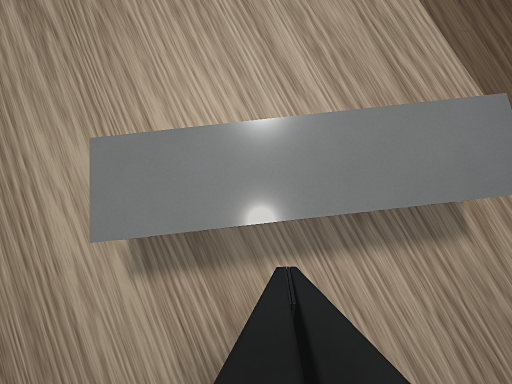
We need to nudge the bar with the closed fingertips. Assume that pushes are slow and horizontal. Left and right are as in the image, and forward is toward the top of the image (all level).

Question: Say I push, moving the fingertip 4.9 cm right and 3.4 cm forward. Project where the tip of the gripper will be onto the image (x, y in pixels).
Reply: (412, 184)

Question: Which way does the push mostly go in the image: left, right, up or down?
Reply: right

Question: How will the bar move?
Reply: It slides, and turns counterclockwise by about 10° (seen from above).
